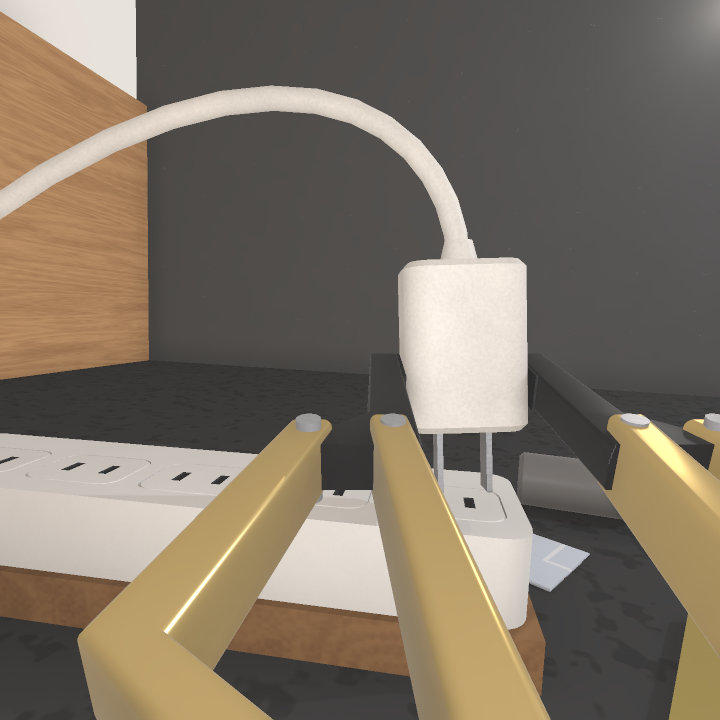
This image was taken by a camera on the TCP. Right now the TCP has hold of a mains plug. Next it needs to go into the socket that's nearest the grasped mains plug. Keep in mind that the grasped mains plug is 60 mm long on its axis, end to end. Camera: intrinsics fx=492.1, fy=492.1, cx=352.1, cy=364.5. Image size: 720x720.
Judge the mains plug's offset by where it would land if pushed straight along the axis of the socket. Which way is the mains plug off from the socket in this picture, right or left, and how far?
Right, 4 mm
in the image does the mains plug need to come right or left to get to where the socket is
left
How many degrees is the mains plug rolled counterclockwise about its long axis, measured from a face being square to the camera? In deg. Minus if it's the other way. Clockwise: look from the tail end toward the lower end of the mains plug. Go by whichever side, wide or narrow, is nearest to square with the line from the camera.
13
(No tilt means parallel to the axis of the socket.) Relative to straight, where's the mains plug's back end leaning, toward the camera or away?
It's leaning away from the camera.
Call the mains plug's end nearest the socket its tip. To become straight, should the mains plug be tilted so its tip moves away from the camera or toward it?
It should be tilted so its tip moves away from the camera.
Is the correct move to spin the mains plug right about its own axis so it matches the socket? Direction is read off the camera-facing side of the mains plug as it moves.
no
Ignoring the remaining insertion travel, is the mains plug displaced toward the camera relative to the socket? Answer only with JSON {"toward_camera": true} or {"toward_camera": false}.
{"toward_camera": true}
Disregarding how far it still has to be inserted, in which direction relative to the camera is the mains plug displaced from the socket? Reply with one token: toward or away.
toward
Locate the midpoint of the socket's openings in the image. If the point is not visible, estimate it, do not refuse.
(446, 500)
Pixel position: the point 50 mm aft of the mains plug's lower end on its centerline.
(459, 301)
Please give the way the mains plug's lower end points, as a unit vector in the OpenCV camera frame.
[0.03, 1.00, 0.04]
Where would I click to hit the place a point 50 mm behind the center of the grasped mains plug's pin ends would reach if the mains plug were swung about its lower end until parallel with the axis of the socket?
(474, 300)
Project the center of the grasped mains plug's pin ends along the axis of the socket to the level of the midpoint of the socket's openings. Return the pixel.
(461, 513)
